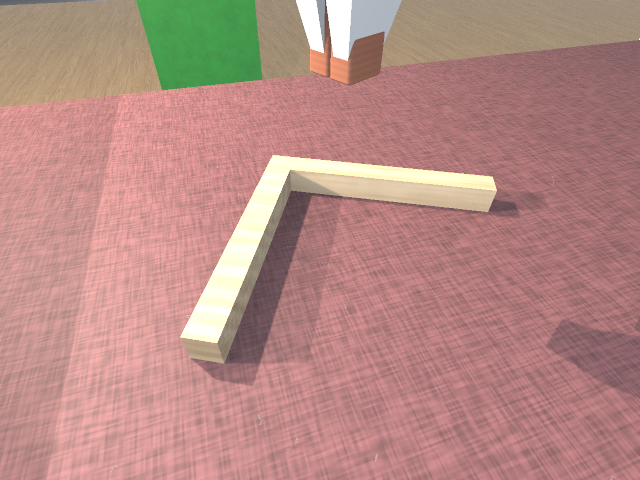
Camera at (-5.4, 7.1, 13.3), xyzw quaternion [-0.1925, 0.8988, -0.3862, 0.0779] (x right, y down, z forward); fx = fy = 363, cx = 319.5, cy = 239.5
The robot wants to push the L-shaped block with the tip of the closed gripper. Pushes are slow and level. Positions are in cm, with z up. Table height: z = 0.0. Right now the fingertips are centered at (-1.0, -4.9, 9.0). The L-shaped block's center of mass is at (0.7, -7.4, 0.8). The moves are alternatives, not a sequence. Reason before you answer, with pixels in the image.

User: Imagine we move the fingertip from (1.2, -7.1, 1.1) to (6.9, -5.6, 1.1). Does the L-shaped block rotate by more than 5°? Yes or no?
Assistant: Center of mass: (323, 208)
Path: (313, 205) to (210, 193)
Looking along the push, its line passes 0.2 cm left of the center of mass.
That leaves almost no lever to turn it.
Answer: No

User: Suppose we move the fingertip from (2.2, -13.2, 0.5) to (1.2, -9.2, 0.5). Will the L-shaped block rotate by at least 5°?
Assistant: Center of mass: (323, 208)
Path: (336, 157) to (328, 193)
The line of the push goes through the center of mass.
That leaves almost no lever to turn it.
Answer: No

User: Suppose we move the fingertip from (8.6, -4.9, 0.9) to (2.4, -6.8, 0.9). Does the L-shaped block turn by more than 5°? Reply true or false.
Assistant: Center of mass: (323, 208)
Path: (178, 195) to (291, 204)
The line of the push goes through the center of mass.
That leaves almost no lever to turn it.
Answer: false

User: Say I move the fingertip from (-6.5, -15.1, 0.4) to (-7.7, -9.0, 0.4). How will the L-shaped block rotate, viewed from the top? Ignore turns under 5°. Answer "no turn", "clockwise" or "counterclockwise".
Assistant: Center of mass: (323, 208)
Path: (473, 173) to (483, 238)
Looking along the push, its line passes 8.5 cm left of the center of mass.
Pushing on the left turns it clockwise.
Answer: clockwise

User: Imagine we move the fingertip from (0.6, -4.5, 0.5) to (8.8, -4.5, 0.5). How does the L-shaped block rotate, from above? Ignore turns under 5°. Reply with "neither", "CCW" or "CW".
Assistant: Center of mass: (323, 208)
Path: (301, 246) to (173, 204)
Looking along the push, its line passes 3.0 cm left of the center of mass.
Pushing on the left turns it clockwise.
Answer: CW
